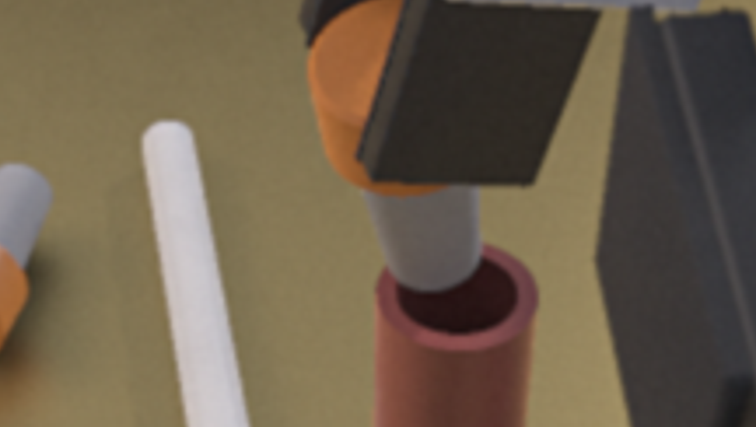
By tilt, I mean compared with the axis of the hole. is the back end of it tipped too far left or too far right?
left

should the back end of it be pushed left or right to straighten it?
right

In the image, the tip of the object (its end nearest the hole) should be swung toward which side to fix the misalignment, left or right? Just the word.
left

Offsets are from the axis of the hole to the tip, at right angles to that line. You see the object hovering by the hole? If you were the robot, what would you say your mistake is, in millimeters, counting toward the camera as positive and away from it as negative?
-5 mm

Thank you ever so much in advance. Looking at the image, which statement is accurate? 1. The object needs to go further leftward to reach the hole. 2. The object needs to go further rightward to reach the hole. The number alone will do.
2

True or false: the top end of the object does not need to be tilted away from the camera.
False

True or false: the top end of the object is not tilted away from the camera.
True

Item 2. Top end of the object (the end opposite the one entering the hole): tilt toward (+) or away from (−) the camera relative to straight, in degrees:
11°
